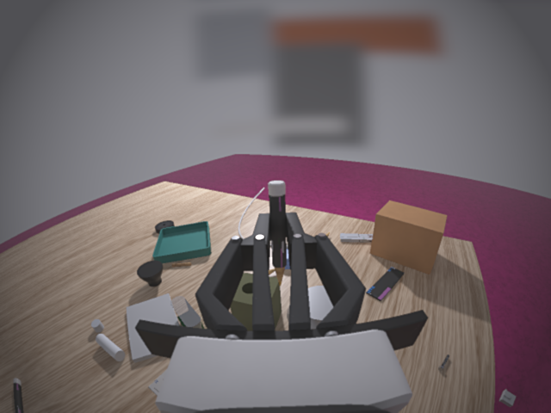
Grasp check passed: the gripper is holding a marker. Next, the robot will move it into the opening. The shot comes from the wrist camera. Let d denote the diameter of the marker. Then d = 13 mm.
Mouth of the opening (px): (250, 288)
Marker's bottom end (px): (280, 285)
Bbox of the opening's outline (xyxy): [241, 282, 258, 293]
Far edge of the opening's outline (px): (249, 282)
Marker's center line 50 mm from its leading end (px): (278, 239)
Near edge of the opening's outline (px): (250, 293)
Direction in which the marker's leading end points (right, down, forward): [0.04, 0.94, 0.33]
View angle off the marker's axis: 50°
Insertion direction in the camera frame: [0.06, 0.92, 0.38]
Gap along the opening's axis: 2.20 cm
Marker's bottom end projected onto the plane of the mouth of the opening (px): (281, 301)
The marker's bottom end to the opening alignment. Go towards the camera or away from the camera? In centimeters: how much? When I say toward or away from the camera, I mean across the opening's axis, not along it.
Away, 2.55 cm
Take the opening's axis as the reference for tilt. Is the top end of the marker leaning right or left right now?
Right
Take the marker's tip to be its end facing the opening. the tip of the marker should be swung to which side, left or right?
right
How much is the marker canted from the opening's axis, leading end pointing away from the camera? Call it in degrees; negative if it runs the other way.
-3
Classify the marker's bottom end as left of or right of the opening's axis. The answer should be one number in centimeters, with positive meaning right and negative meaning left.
3.06
